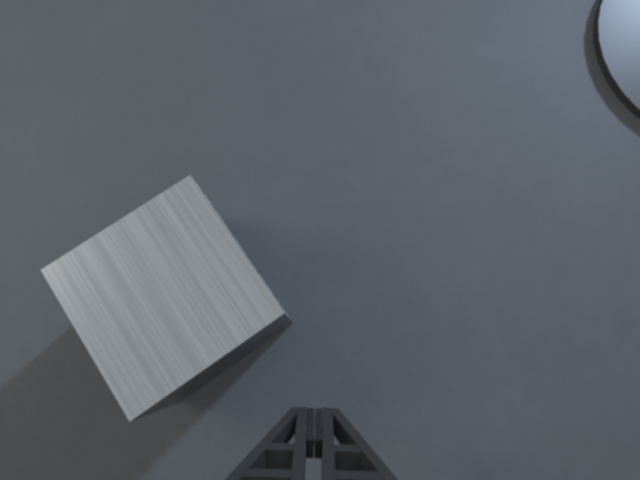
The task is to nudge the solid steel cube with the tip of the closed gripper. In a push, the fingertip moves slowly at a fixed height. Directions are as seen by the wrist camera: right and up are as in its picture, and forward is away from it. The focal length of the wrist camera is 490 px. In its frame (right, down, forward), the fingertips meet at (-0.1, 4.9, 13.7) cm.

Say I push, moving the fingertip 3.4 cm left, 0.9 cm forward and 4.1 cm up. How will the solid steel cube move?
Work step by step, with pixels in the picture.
The push goes from (314, 416) to (202, 268).
In the picture, it goes mostly up.
The center of mass is at (184, 300). Projected to the push's height, it's at (172, 295).
The push's line passes right of the center of mass.
Pushing up, right of the center of mass, turns it counterclockwise.
Answer: It slides, and turns counterclockwise by about 20° (seen from above).
